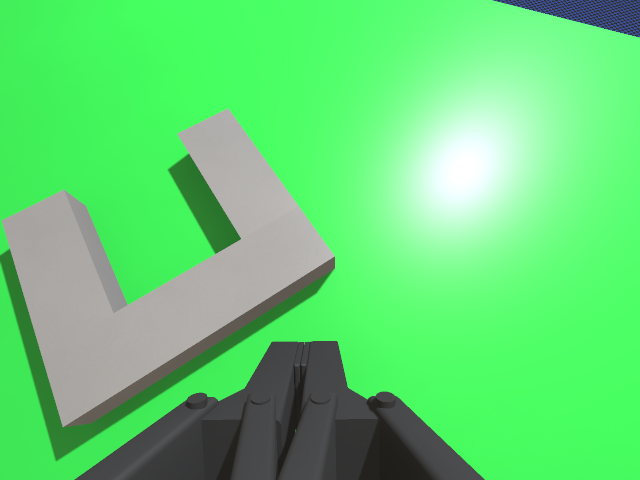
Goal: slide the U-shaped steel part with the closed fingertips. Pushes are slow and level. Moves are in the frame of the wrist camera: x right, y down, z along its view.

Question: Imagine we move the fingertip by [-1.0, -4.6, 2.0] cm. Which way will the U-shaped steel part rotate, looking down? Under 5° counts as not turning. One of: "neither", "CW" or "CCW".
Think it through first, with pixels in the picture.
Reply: The push goes from [305, 370] to [282, 240].
In the picture, it goes mostly up.
The center of mass is at [175, 258].
The push's line passes right of the center of mass.
Pushing up, right of the center of mass, turns it counterclockwise.
Answer: CCW
